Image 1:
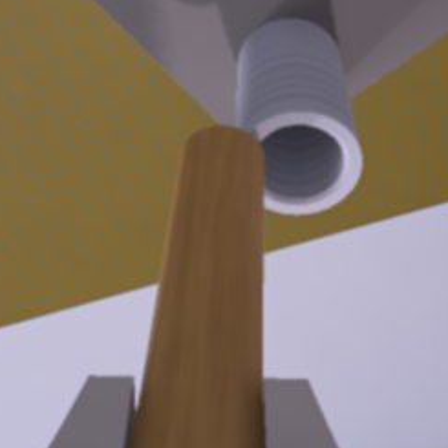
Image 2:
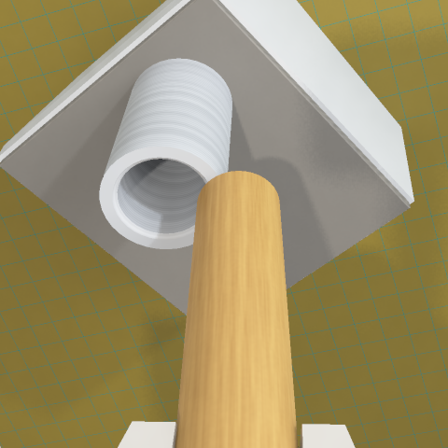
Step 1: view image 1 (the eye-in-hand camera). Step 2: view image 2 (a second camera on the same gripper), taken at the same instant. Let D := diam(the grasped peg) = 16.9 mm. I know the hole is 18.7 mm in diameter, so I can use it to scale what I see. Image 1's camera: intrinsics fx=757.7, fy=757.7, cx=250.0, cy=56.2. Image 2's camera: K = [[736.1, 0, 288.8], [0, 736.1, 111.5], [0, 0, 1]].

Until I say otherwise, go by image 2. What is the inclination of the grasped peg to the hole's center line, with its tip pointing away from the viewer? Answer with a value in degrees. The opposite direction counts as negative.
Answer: 0
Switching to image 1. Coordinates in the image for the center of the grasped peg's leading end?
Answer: (222,160)
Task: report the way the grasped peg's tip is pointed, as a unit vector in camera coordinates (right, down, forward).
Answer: [0.02, -0.48, 0.88]
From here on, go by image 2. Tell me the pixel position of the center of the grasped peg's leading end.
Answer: (238,205)
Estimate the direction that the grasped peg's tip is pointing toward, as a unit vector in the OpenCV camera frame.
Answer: [-0.06, -0.48, 0.88]
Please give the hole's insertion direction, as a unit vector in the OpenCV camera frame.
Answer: [-0.03, -0.48, 0.88]
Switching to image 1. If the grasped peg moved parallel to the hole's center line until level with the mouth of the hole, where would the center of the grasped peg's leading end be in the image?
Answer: (222,159)
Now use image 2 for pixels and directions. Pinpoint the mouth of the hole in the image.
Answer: (162,199)
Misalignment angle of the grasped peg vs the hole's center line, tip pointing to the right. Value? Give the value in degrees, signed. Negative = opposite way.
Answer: -1
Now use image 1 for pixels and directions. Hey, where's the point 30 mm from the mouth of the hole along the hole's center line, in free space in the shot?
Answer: (308,274)
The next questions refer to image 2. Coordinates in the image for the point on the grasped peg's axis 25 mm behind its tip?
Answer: (237,289)
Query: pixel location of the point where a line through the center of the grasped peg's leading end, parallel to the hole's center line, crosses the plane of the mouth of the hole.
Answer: (238,204)
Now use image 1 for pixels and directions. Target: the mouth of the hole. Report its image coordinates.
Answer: (298,165)
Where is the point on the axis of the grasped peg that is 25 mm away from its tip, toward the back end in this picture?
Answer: (214,248)
